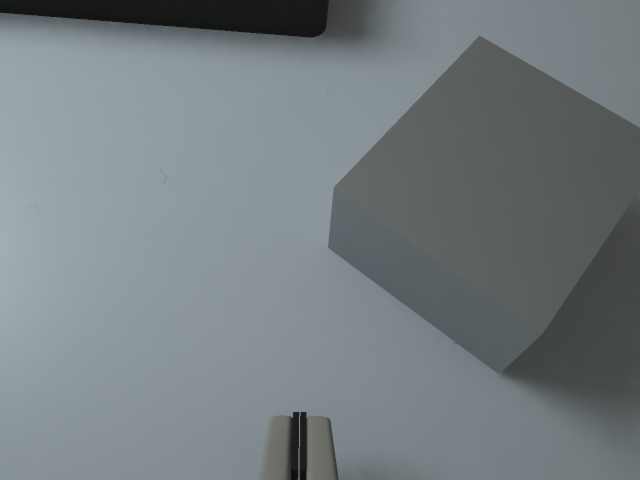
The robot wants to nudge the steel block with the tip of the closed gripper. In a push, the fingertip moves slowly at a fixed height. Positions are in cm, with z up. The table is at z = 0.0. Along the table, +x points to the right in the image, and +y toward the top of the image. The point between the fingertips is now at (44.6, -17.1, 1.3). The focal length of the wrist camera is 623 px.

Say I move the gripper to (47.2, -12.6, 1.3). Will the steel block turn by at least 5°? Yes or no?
Yes

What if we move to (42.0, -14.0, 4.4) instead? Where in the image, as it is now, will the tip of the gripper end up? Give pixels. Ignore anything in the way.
(156, 220)
